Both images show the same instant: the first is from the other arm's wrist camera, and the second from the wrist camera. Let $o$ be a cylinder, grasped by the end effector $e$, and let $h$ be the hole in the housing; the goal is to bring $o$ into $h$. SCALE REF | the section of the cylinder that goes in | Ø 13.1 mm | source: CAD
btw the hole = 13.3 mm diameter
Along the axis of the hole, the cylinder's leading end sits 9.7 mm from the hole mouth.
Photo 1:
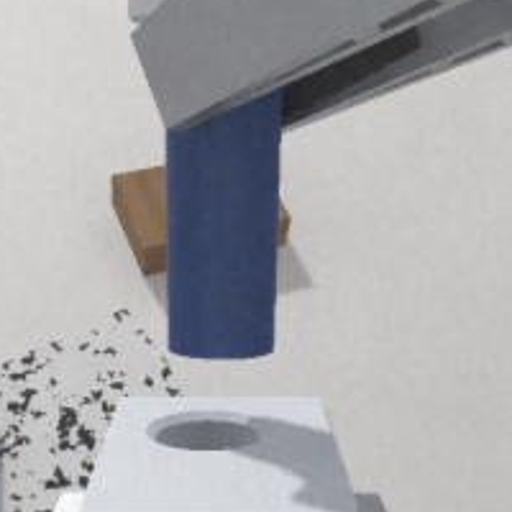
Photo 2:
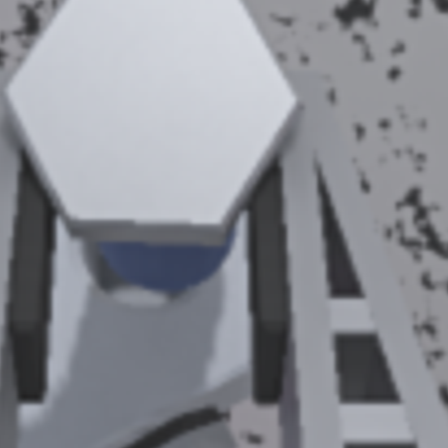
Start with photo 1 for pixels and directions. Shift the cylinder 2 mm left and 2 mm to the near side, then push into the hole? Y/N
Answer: No. Swing the cylinder's rear end 2° to the near side, pivoting on its tip. Then make that move, and slide it straight in.
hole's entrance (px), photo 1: (207, 429)
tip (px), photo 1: (221, 348)
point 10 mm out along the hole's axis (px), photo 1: (206, 350)
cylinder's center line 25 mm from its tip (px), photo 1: (223, 127)
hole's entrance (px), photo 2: (145, 236)
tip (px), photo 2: (166, 221)
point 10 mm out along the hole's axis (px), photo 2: (137, 215)
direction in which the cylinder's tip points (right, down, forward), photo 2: [0.02, 0.29, 0.96]
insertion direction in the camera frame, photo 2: [0.06, 0.29, 0.96]
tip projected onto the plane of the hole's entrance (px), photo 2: (172, 241)
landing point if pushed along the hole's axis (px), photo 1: (221, 423)
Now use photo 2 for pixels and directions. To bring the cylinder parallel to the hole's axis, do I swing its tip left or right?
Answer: right
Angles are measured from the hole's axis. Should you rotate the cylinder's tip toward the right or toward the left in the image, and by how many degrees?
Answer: Toward the right, 2°
